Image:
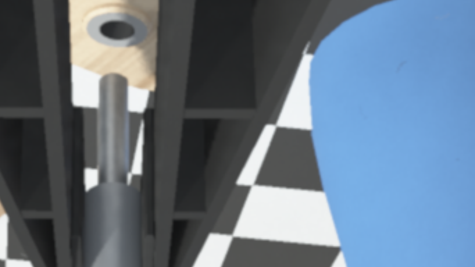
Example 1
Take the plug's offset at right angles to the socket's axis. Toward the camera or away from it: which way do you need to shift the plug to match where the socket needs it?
Toward

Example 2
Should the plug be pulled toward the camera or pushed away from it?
pulled

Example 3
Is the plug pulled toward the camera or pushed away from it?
pushed

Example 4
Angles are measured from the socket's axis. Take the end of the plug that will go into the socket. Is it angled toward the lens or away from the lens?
Away from the lens

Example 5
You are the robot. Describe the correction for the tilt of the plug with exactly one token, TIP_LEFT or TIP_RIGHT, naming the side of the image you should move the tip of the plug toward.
TIP_RIGHT
